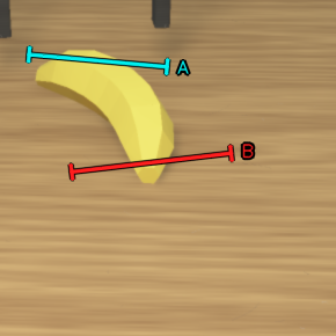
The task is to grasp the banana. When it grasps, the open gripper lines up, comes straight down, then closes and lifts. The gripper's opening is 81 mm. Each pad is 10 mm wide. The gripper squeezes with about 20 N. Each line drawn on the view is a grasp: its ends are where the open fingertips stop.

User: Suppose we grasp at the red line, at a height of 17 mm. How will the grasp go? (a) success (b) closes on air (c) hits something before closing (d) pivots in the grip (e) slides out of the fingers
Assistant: b
